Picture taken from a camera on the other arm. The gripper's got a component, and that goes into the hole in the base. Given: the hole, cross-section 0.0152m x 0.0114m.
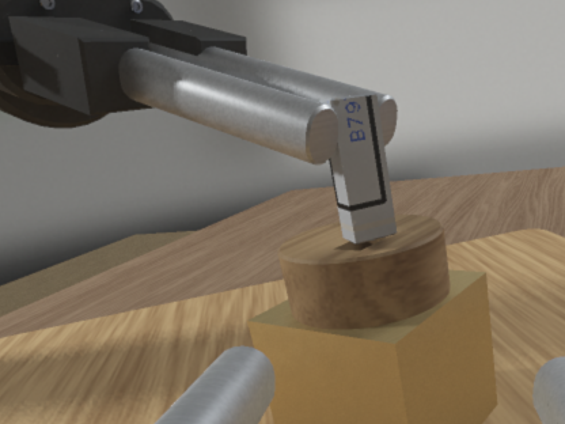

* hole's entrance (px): (360,243)
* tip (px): (370,236)
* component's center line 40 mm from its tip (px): (348,106)
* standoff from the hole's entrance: 2.2 mm
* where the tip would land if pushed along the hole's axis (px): (371,243)
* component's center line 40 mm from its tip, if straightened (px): (348,106)
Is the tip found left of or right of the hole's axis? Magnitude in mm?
right, 3.4 mm
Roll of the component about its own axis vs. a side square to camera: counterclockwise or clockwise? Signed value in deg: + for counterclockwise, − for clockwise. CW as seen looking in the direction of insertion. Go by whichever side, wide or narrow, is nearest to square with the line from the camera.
+22
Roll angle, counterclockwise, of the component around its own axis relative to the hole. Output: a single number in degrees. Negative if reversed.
-30
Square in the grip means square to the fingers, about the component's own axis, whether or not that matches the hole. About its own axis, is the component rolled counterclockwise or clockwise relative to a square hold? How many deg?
clockwise, 30 deg
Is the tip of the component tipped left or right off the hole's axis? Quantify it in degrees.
0 deg
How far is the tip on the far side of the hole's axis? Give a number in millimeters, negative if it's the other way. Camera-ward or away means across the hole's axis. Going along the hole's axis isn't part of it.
-2.5
